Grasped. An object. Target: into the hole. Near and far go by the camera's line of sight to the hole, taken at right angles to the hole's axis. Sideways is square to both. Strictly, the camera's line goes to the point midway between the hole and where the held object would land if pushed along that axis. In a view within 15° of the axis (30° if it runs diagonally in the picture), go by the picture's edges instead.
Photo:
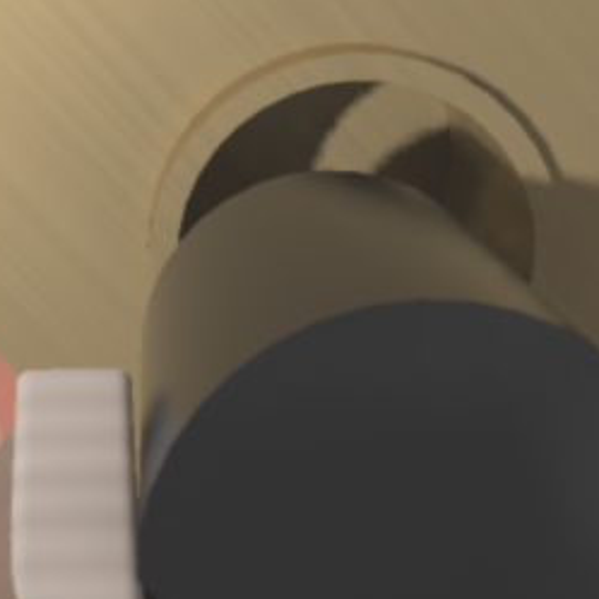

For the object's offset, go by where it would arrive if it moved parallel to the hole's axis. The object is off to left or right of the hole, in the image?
Left
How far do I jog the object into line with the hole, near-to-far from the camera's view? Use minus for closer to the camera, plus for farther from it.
-1.2 mm
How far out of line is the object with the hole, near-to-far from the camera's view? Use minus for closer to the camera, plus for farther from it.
+1.2 mm
